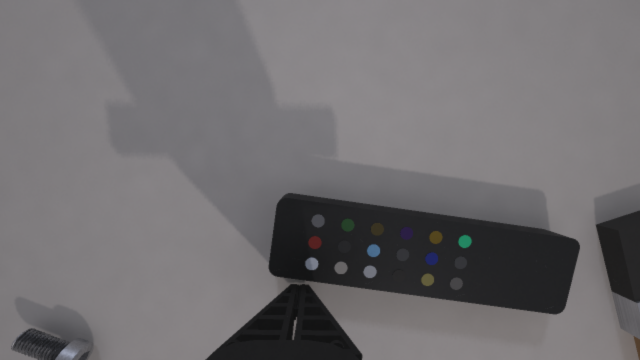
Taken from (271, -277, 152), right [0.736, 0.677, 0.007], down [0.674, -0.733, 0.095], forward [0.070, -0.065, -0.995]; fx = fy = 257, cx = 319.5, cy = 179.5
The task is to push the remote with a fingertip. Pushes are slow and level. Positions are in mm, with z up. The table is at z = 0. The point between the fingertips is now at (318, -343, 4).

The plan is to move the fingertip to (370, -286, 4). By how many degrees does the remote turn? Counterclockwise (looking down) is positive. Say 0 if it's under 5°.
0

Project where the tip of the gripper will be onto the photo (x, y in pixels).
(427, 278)
